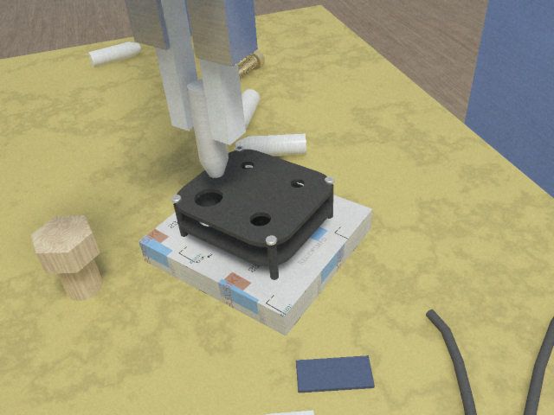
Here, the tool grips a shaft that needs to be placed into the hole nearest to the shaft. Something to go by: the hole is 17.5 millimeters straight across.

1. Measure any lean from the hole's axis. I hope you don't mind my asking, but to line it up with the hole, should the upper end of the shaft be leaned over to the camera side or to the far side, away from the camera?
Camera side

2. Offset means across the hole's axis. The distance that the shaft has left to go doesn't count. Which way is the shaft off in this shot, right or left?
It's off to the right.

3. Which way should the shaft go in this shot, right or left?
It should go left.

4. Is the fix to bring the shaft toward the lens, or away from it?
Toward the lens, 6.8 mm.

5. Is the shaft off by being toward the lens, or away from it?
Away from the lens, 6.8 mm.

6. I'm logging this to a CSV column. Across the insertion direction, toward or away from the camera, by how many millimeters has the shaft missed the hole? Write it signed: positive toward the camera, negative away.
-6.8
